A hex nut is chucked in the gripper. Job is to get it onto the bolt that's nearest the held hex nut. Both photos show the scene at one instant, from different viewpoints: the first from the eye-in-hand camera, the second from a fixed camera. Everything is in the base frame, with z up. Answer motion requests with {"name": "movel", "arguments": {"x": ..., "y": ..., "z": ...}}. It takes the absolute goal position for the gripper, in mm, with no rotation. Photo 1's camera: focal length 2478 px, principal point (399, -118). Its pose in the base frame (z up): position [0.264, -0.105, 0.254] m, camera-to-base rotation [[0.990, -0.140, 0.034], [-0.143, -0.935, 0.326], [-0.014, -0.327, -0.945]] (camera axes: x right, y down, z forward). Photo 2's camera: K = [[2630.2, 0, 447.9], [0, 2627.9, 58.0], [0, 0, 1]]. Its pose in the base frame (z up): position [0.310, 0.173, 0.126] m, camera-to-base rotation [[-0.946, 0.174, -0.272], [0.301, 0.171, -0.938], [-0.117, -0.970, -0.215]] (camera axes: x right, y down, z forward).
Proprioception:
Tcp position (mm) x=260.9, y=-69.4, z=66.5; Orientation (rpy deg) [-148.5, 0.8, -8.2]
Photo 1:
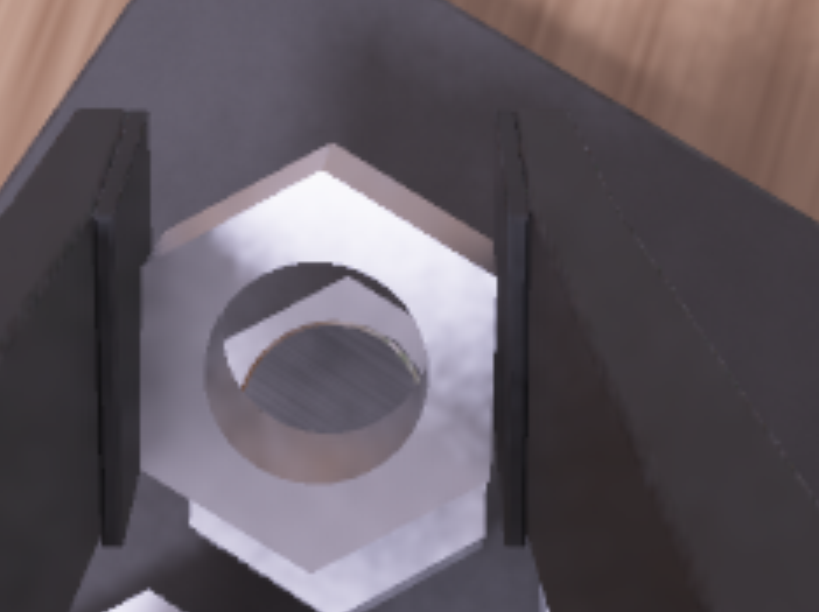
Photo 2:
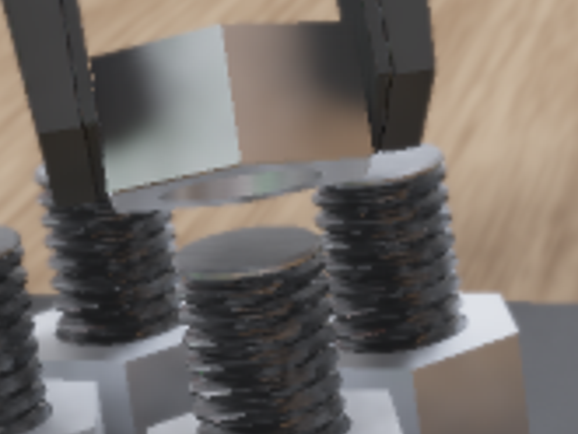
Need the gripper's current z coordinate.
66.5
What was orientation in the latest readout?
[-148.5, 0.8, -8.2]
